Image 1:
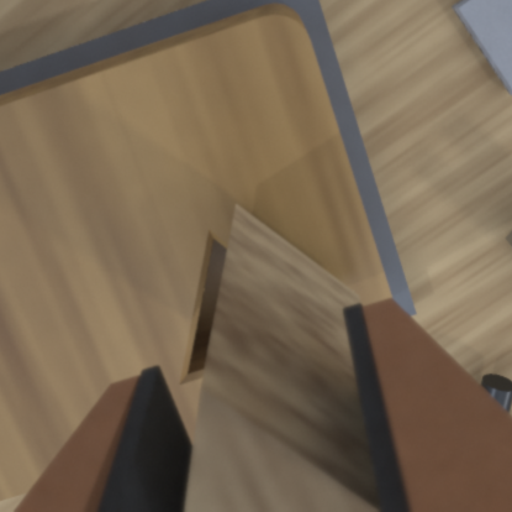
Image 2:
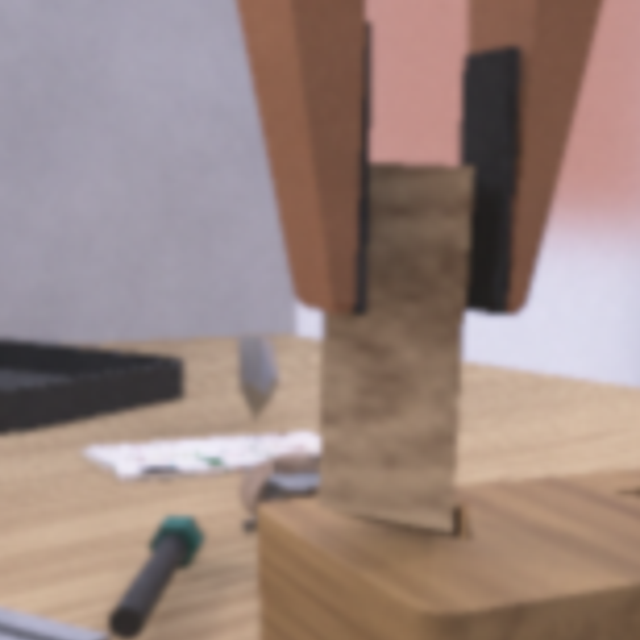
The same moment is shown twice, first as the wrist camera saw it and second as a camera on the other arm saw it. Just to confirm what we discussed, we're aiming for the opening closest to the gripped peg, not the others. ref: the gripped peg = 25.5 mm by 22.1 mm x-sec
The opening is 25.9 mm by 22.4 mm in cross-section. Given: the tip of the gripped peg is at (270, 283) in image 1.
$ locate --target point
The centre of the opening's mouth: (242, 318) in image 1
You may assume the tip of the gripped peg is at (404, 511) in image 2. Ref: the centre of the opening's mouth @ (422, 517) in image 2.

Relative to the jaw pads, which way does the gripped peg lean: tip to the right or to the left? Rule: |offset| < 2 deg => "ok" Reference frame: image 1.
ok

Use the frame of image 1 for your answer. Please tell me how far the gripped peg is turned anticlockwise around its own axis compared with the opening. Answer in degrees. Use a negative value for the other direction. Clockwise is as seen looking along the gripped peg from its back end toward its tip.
+3

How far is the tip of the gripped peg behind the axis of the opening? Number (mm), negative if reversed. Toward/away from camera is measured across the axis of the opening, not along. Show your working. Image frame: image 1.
Image 1: tip at (270, 283), opening at (242, 318)
Image 2: tip at (404, 511), opening at (422, 517)
Let g be the gap along the axis, d the offset away from image 1's camera, and s the offset to the right in image 1
s ≈ 4.3 mm
In image 1 it looks -6.0 mm out along the axis: 0.44 g + 0.9 d - 0.03 s = -6.0
In image 2 it looks 1.0 mm out along the axis: 0.97 g + 0.25 d - 0.04 s = 1.0
Solving: g = 3.3 mm, d = -8.1 mm
So: -8.1

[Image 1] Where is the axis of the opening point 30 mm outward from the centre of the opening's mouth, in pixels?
(234, 417)

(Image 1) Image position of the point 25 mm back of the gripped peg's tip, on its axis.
(267, 358)

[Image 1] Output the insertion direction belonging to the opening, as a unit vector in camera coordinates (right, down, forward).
[-0.01, -0.27, 0.96]

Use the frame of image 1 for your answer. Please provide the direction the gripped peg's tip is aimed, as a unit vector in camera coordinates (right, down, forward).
[0.01, -0.27, 0.96]

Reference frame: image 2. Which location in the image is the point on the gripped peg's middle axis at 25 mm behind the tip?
(410, 364)

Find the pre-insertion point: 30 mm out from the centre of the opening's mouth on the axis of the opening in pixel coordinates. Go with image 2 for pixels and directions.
(428, 349)

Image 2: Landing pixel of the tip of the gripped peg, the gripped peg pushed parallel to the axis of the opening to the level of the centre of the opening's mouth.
(404, 529)

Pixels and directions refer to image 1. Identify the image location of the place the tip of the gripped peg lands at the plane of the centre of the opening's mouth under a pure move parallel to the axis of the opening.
(270, 275)

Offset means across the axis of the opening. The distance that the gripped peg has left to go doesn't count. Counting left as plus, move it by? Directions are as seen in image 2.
-3.2 mm

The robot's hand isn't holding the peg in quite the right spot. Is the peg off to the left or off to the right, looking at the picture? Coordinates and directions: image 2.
It's off to the left.
